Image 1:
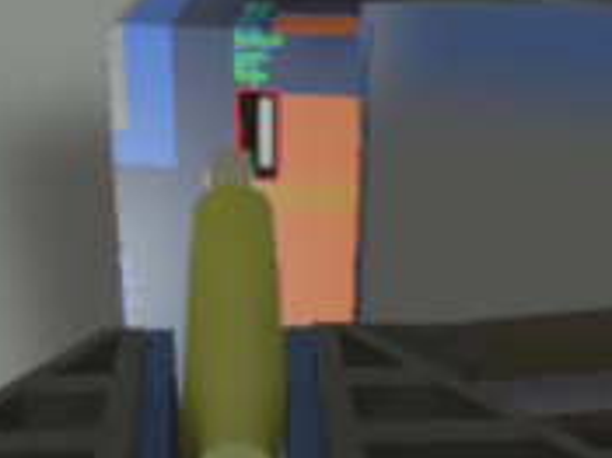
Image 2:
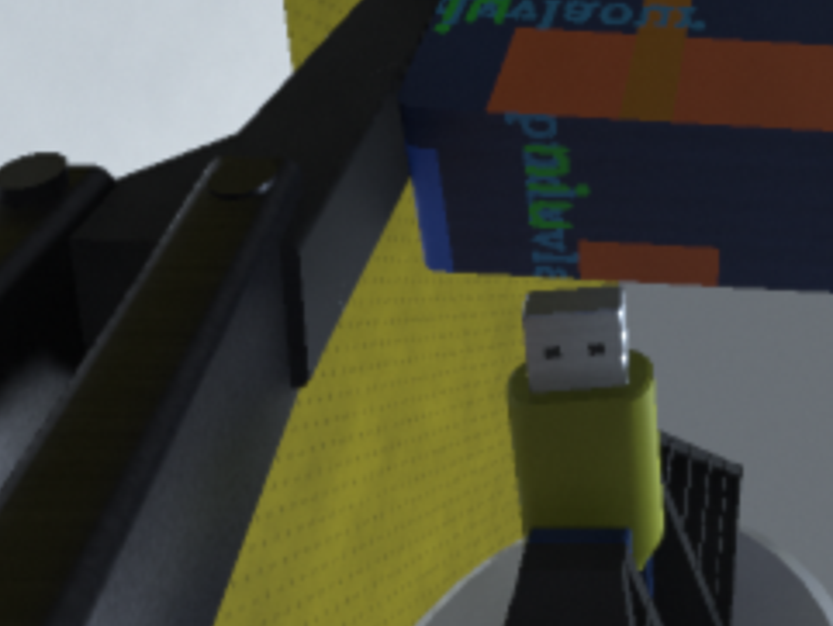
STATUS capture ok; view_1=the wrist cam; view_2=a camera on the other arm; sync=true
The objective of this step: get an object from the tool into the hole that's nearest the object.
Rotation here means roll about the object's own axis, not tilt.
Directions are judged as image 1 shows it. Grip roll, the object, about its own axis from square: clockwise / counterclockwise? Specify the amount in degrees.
6° clockwise
